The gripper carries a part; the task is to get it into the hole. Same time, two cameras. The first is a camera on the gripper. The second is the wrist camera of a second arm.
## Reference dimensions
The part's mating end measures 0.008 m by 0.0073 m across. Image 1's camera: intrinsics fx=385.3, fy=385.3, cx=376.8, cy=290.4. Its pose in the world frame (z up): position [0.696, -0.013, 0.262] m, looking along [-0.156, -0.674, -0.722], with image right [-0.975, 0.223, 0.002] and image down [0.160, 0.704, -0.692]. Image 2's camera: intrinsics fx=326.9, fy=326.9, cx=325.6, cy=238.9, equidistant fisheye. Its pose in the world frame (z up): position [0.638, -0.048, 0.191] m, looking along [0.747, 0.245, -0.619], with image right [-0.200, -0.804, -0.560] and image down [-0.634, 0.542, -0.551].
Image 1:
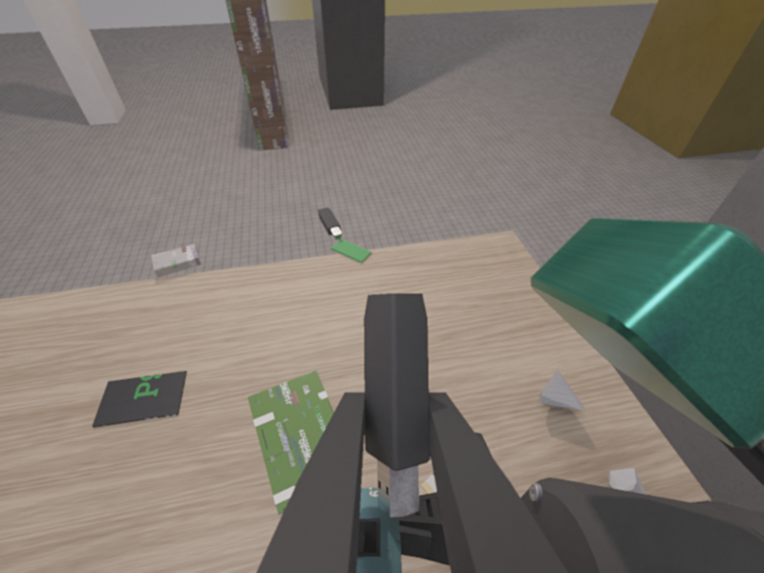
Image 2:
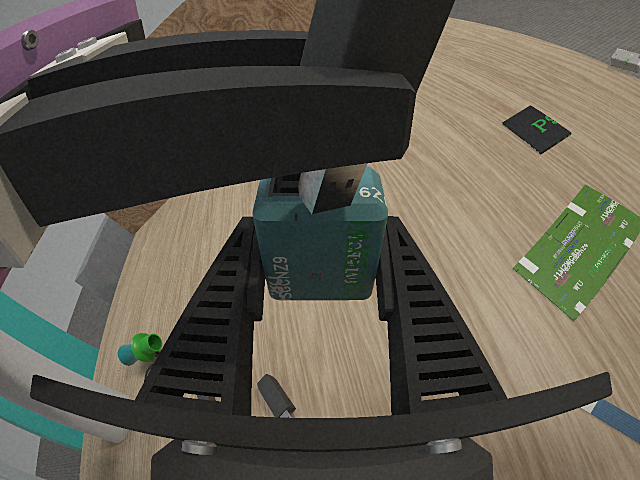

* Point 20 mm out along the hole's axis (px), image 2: (291, 87)
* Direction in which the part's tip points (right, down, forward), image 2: [-0.25, 0.66, 0.71]
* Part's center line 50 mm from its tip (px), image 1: (394, 297)
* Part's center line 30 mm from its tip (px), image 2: (376, 28)
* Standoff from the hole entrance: 2.9 mm
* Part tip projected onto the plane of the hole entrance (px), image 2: (320, 209)
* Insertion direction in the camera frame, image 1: [0.02, 0.98, 0.20]
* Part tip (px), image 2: (320, 197)
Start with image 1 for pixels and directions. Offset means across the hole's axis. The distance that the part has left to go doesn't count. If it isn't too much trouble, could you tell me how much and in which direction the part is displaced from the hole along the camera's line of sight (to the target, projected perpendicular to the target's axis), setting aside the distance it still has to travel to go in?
4.9 mm away from the camera
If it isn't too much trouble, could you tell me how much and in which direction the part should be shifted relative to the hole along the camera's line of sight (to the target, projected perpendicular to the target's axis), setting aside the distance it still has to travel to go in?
4.9 mm toward the camera
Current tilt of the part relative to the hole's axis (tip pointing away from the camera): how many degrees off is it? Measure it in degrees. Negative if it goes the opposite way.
-13.7
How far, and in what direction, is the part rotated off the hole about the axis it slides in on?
30.5 degrees counterclockwise
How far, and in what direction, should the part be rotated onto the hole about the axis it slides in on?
30.5 degrees clockwise
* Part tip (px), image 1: (396, 508)
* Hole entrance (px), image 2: (296, 180)
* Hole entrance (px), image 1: (358, 536)
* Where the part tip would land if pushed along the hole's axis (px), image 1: (396, 518)
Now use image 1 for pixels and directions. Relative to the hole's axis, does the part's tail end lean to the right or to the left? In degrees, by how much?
Right, 0.7 deg
